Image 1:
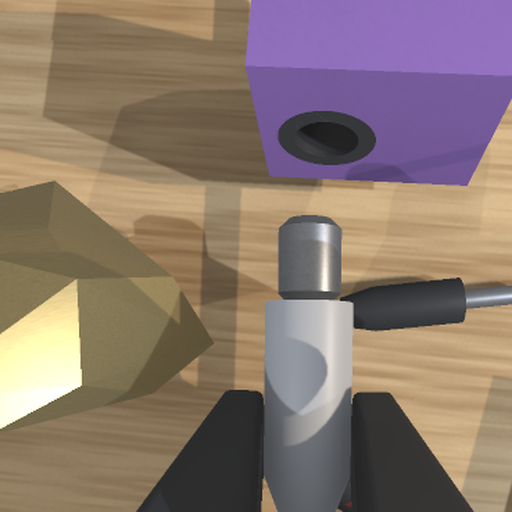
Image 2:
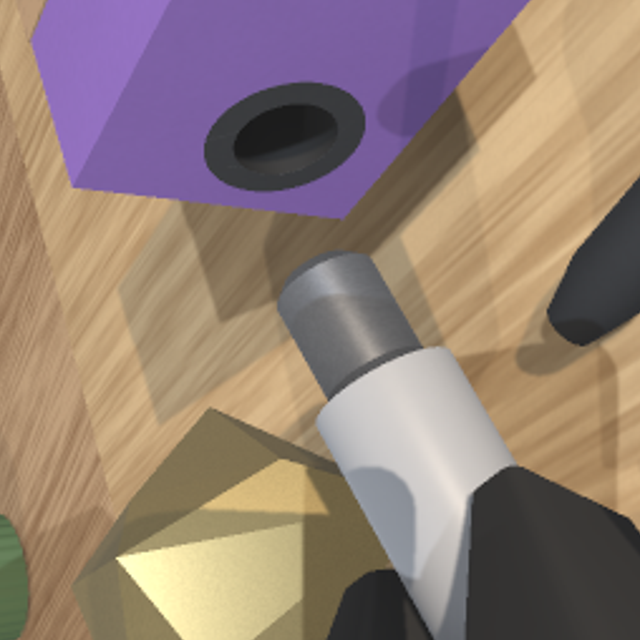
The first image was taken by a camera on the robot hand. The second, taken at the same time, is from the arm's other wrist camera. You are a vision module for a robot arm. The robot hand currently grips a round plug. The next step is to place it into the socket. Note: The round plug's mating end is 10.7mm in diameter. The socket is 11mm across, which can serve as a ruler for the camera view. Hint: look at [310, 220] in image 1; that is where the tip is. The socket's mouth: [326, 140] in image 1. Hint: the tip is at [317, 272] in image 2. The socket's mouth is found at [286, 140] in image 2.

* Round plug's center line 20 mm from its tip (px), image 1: [308, 338]
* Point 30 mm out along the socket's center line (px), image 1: [314, 308]
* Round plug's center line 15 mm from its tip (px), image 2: [389, 398]
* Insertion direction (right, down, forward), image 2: [-0.33, -0.91, 0.25]
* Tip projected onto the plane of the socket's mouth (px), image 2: [275, 150]
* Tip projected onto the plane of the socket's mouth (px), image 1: [316, 138]
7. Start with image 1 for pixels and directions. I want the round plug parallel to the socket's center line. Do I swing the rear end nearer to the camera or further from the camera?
Nearer
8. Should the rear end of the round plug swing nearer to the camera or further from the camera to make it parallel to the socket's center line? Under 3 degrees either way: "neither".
Nearer
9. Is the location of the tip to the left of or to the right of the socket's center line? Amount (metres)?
0.002 m left
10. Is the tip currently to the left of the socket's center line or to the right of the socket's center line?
Left
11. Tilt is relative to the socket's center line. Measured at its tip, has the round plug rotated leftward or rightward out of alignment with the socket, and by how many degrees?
Leftward, 4°
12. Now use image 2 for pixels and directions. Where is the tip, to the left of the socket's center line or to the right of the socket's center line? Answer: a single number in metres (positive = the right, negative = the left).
-0.001
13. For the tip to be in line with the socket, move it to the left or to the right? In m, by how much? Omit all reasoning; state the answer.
0.001 m right
